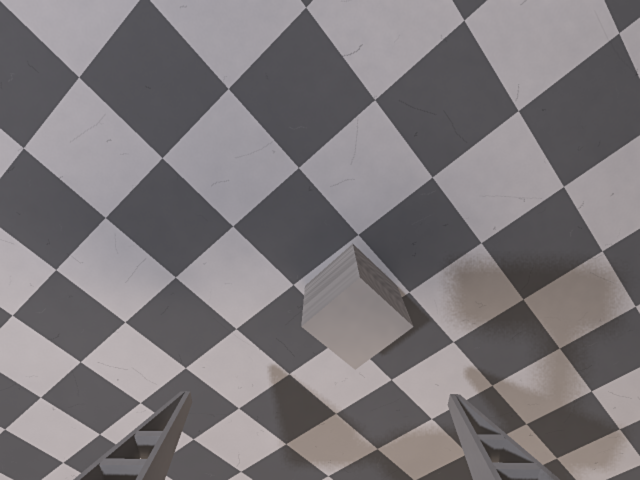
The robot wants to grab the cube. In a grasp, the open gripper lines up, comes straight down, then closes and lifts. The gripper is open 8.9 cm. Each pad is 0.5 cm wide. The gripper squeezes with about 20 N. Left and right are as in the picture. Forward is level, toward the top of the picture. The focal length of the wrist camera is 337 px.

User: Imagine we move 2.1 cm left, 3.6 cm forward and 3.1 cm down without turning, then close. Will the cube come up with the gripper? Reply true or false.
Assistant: false

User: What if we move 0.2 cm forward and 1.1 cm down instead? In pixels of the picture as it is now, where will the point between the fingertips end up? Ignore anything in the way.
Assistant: (320, 369)

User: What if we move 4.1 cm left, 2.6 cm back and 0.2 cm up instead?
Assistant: (210, 454)

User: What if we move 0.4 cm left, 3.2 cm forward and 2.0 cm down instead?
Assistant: (308, 288)

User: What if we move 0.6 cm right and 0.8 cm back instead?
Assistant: (336, 414)

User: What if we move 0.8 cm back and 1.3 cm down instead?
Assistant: (320, 387)

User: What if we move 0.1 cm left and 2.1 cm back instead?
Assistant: (316, 439)

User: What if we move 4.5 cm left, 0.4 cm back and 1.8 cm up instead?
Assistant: (169, 457)
